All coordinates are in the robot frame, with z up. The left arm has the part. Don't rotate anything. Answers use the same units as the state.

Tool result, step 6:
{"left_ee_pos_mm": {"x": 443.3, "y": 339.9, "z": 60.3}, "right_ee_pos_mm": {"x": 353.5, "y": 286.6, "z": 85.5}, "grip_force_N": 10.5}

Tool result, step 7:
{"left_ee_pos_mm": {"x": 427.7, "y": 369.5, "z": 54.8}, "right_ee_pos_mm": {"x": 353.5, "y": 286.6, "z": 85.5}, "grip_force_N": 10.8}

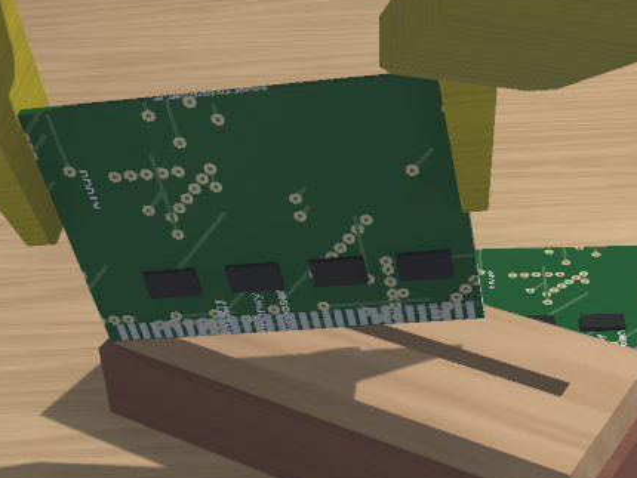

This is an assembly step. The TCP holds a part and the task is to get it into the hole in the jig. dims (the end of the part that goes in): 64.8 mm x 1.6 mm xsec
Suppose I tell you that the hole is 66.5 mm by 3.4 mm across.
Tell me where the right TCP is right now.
{"x": 353.5, "y": 286.6, "z": 85.5}
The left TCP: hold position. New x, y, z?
{"x": 427.7, "y": 369.5, "z": 54.8}
